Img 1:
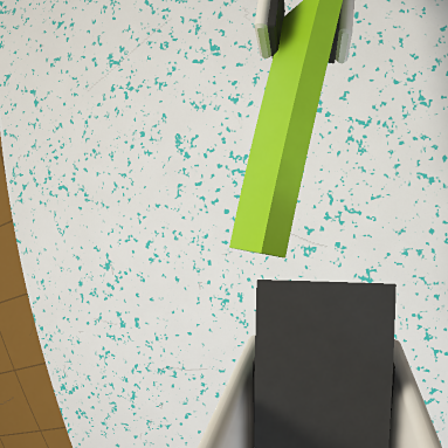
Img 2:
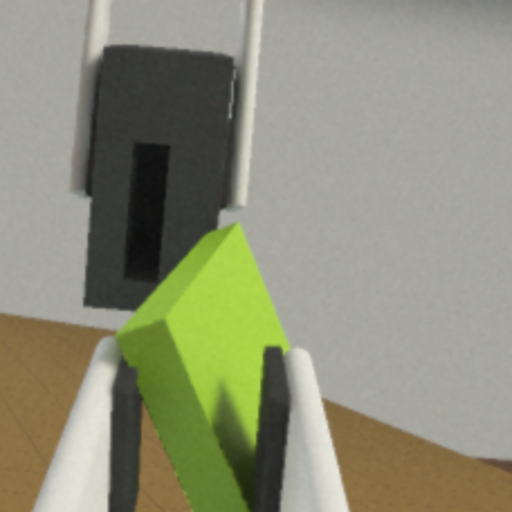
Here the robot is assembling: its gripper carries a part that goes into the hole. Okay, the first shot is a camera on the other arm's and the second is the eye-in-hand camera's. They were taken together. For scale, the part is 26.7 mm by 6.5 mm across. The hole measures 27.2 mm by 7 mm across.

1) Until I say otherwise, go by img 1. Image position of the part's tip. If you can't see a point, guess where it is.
[254, 252]

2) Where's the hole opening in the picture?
[333, 282]

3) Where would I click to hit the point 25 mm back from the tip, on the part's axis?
[274, 161]

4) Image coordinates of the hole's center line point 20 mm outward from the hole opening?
[335, 199]

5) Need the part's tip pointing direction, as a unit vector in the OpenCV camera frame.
[-0.20, 0.98, 0.05]

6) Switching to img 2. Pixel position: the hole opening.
[145, 213]

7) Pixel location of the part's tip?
[249, 292]

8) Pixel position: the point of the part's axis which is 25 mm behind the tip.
[234, 325]

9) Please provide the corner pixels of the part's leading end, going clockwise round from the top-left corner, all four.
[206, 233], [238, 221], [291, 350], [260, 362]

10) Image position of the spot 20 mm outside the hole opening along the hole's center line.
[141, 234]

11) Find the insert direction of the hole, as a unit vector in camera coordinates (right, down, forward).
[-0.02, -0.24, 0.97]

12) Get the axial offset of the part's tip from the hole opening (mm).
7

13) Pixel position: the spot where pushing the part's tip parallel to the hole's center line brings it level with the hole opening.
[247, 283]

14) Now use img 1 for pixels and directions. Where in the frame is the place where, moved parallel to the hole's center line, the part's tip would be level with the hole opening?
[254, 279]

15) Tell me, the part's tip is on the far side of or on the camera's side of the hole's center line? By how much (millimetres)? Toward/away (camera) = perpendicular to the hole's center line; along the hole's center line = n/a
13 mm to the far side

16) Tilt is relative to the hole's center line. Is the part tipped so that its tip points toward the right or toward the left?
Its tip points toward the left.

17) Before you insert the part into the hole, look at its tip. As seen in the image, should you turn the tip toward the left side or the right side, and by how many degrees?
The right side, 9.6 degrees

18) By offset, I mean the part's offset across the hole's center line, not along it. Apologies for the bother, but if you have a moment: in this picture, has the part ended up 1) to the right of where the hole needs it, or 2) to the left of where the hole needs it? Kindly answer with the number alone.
2

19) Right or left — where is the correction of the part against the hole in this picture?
Right

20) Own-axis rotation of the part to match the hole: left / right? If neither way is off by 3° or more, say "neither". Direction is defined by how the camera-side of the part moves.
left

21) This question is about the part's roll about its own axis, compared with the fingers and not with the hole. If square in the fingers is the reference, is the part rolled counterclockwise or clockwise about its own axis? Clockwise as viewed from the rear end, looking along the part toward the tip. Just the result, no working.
counterclockwise

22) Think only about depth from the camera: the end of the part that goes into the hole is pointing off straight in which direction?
Away from the camera

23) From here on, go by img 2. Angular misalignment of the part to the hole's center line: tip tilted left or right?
right

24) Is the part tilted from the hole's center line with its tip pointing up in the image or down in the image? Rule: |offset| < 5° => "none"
none

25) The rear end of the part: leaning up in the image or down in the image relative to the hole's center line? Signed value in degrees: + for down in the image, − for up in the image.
-2.3
